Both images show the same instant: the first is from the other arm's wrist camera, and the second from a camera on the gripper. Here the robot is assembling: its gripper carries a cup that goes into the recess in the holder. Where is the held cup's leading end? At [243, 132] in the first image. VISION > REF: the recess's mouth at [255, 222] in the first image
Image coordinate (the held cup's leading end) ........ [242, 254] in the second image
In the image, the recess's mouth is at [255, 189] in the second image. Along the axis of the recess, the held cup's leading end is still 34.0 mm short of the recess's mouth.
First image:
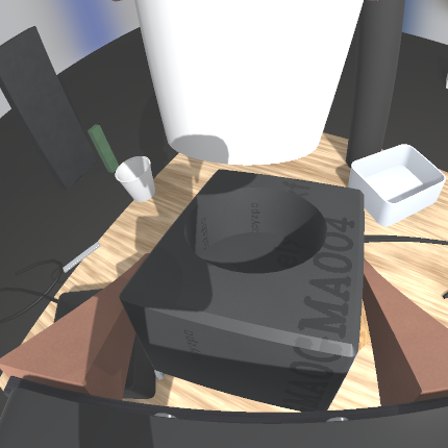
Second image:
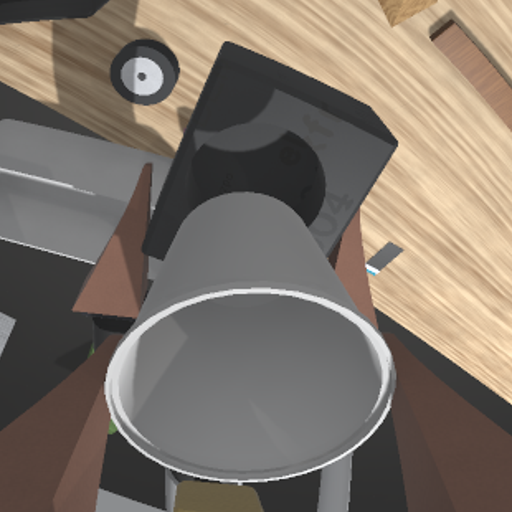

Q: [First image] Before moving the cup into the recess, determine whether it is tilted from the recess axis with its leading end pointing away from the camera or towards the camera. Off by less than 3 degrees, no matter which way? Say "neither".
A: neither

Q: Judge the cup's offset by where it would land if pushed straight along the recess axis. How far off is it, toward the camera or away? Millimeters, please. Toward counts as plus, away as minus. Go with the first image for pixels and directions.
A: +5.6 mm

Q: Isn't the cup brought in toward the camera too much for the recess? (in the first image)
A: Yes
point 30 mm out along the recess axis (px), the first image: [256, 138]
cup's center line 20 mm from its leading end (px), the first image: [245, 58]
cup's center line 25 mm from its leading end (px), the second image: [246, 308]
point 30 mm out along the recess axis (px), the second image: [257, 232]
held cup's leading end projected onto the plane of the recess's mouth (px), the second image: [243, 202]
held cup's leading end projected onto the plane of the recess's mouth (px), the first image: [245, 232]
